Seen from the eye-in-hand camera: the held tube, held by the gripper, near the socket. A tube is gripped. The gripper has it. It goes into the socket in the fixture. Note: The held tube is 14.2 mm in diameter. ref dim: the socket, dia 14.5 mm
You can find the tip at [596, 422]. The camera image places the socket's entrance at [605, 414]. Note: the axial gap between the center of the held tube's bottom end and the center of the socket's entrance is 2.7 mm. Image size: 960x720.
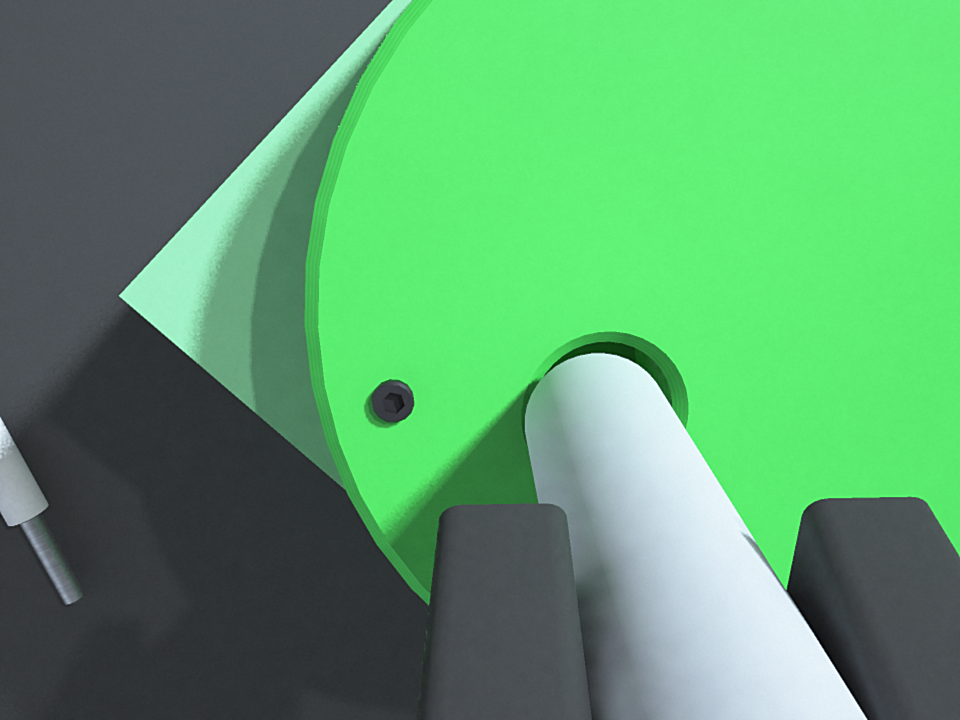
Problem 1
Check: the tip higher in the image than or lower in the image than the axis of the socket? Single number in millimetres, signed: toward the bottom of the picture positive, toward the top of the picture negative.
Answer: 0.0

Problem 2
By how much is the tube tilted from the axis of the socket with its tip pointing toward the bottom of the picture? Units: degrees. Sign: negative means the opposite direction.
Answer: 0
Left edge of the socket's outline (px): [534, 416]
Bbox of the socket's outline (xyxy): [535, 345, 675, 481]
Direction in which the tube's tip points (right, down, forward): [-0.02, -0.24, 0.97]
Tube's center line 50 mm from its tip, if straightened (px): [767, 682]
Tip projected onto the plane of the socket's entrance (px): [591, 415]
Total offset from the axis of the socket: 1.5 mm
